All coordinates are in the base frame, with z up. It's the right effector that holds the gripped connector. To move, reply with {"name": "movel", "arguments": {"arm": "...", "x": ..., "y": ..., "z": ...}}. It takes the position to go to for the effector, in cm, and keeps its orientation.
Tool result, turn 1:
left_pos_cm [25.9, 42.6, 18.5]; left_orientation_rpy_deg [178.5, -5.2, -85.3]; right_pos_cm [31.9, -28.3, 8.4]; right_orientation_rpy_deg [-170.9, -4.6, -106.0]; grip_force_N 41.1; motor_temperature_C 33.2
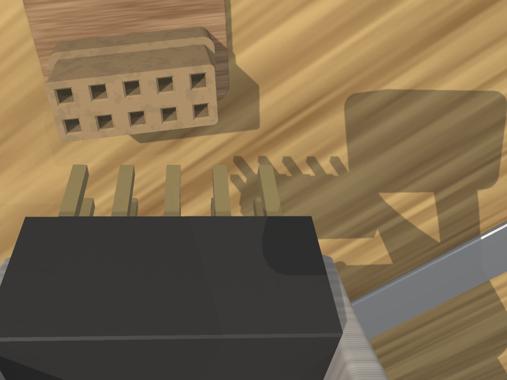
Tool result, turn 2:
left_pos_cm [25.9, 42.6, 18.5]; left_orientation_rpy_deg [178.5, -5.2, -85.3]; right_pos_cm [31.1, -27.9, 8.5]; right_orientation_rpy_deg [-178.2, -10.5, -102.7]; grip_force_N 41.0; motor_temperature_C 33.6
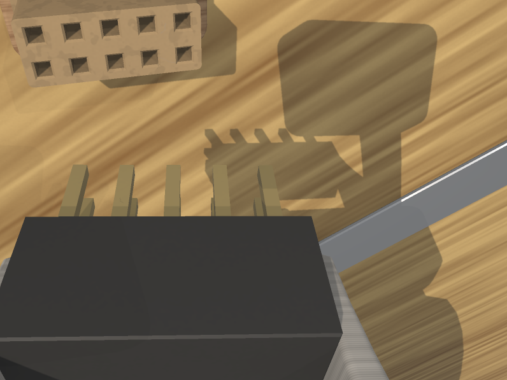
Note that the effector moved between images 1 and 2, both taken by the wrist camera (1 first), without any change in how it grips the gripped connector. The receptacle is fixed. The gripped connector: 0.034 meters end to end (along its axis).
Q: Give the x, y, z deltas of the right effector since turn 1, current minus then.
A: [-0.8, 0.4, 0.1]
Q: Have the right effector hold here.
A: {"name": "movel", "arguments": {"arm": "right", "x": 31.1, "y": -27.9, "z": 8.5}}
